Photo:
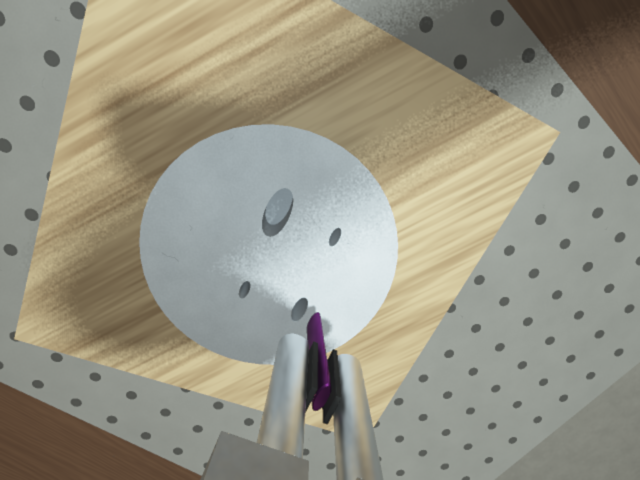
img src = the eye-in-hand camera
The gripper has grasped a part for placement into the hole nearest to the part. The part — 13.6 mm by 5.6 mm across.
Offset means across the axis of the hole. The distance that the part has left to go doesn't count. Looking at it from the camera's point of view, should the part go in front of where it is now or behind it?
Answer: front
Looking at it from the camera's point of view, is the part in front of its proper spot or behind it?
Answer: behind
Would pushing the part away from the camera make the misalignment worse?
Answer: Yes
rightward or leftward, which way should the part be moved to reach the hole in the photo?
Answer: leftward
